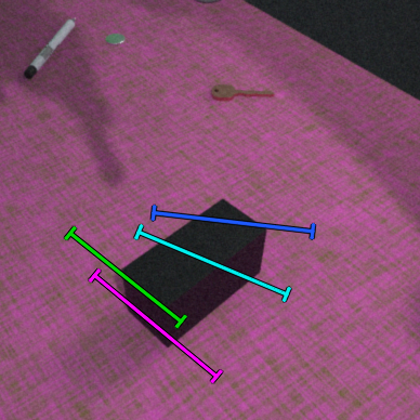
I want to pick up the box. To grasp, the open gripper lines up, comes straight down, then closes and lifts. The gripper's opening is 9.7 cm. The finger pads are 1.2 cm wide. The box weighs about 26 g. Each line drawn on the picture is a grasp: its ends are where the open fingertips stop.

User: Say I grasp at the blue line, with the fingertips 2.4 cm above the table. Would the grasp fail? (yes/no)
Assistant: yes
